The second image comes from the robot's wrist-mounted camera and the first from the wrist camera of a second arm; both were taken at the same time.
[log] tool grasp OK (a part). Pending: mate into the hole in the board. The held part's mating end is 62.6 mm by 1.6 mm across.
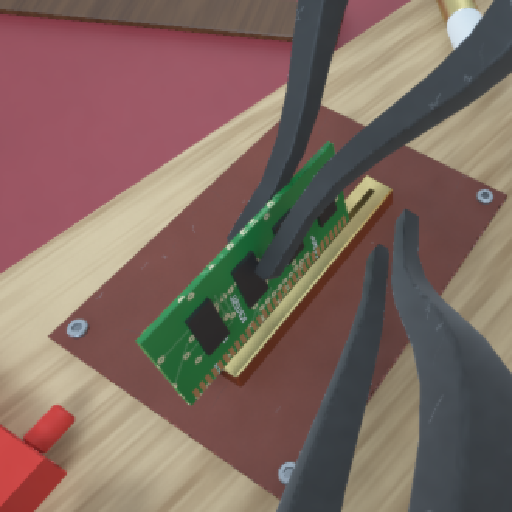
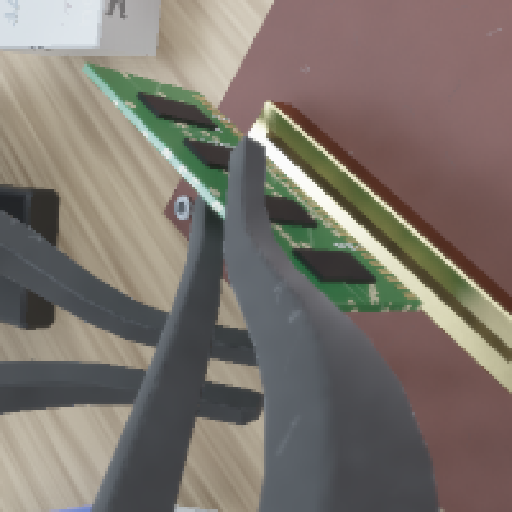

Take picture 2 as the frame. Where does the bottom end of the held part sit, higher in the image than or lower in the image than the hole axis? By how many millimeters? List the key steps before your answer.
Leading end at [299, 192], hole at [380, 236]
Gap along the axis ≈ 4.4 mm
Pushed straight in, it lands at [315, 192]
Its miss has a component of 45.6 px toward the top of the picture
Scale that way ≈ 5.73 px/mm
Offset = 45.6 / 5.73 = 8.0 mm
Final answer: higher, 8.0 mm

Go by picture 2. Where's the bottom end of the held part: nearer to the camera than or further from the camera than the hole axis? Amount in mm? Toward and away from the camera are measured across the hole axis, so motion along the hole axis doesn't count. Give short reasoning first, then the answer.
Picture 2: leading end at [299, 192], hole at [380, 236]
Picture 1: leading end at [276, 302], hole at [308, 264]
Let g be the gap along the axis, d the offset away from picture 2's camera, and s the offset downward in picture 2
s ≈ -8.0 mm
In picture 2 it looks 13.6 mm out along the axis: 0.55 g + 0.83 d + 0.04 s = 13.6
In picture 1 it looks -8.2 mm out along the axis: 0.54 g - 0.83 d - 0.11 s = -8.2
Solving: g = 4.4 mm, d = 13.8 mm
Final answer: further, 13.8 mm

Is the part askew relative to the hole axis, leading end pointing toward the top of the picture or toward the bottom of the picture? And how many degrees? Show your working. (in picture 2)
Leading end at [299, 192]
30 mm back along its center line: [185, 172]
If it were straight, that would be at [177, 190]
The difference has a component of 17.1 px toward the top of the picture
At about 6.6 px/mm, that's 17.1 / 6.6 = 2.6 mm
Its tail end leans asin(2.6 / 30) = 5° that way, so its leading end points toward the bottom of the picture
Final answer: down, 5°

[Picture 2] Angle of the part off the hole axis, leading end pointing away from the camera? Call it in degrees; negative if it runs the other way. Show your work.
Leading end at [299, 192]
30 mm back along its center line: [185, 172]
If it were straight, that would be at [177, 190]
The difference has a component of 8.0 px nearer to the camera
At about 4.63 px/mm, that's 8.0 / 4.63 = 1.7 mm
Its tail end leans asin(1.7 / 30) = 3° that way, so its leading end points further from the camera
Final answer: +3

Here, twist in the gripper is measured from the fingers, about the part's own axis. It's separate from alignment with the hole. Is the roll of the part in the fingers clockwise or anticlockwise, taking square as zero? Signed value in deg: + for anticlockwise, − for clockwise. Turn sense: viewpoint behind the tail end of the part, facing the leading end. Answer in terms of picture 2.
+10
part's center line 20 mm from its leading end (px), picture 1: [256, 257]
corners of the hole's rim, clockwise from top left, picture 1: [368, 189], [374, 192], [236, 354], [229, 350]
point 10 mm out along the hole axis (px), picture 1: [305, 243]
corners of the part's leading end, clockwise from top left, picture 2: [203, 95], [420, 299], [414, 306], [199, 102]
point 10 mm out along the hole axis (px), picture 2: [346, 238]
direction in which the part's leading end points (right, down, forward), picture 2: [0.59, 0.13, 0.80]
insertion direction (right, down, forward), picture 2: [0.64, 0.04, 0.77]
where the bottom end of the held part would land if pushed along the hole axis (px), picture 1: [278, 311]
